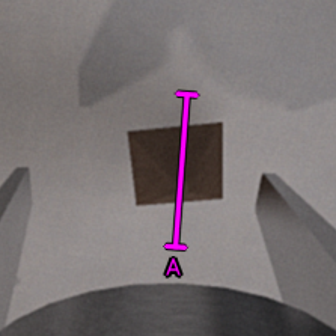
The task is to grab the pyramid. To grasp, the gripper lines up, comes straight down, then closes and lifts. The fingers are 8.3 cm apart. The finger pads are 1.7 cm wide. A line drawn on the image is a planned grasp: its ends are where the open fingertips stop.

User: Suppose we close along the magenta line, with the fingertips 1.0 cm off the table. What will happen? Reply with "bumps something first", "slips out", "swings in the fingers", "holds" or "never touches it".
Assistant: slips out
